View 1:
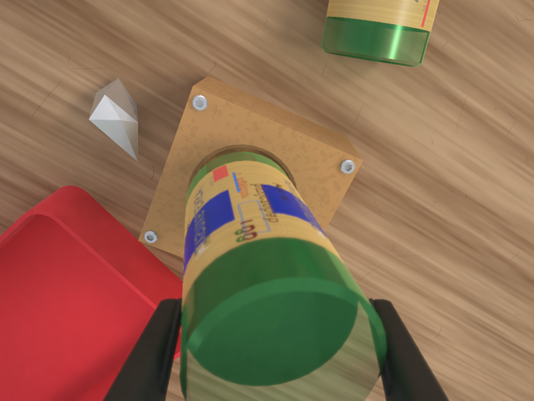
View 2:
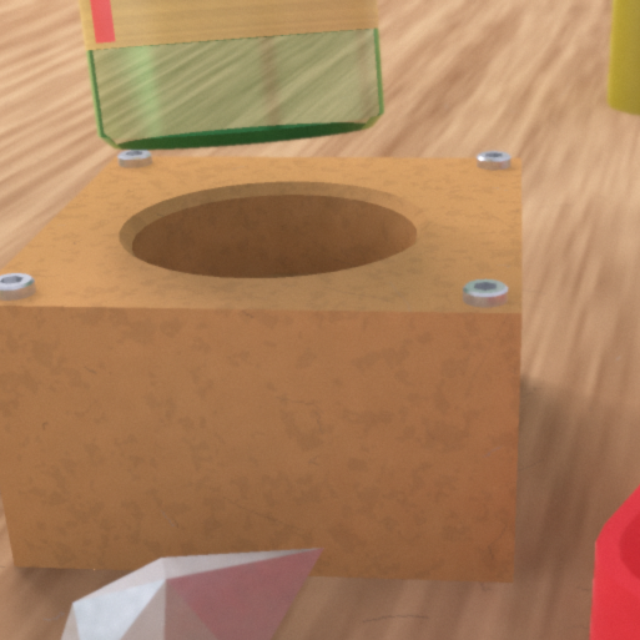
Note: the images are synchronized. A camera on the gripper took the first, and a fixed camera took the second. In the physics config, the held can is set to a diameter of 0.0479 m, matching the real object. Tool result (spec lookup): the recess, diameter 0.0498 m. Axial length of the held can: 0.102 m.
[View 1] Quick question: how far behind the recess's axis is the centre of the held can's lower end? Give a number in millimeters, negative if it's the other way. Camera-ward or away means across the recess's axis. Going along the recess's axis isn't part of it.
-4.3
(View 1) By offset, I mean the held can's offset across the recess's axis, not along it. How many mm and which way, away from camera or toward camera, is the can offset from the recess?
4.3 mm toward the camera.
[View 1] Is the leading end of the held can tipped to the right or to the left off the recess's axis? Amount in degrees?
left, 10.2 degrees
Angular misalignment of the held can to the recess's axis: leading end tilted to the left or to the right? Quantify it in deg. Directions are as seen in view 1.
left, 10.2 degrees
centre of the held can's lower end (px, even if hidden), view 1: [240, 202]
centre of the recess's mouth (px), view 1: [242, 198]
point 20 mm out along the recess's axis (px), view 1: [239, 215]
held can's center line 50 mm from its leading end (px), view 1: [256, 258]
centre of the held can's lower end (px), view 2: [243, 135]
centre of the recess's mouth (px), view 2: [274, 224]
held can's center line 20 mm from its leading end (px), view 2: [230, 9]
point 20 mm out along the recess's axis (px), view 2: [267, 108]
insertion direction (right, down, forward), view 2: [0.02, 0.87, 0.48]
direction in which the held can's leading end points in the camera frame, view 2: [0.07, 0.94, 0.33]
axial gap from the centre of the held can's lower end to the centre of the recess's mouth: 15.9 mm
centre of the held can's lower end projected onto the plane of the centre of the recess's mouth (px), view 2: [250, 227]
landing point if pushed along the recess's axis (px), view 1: [243, 190]
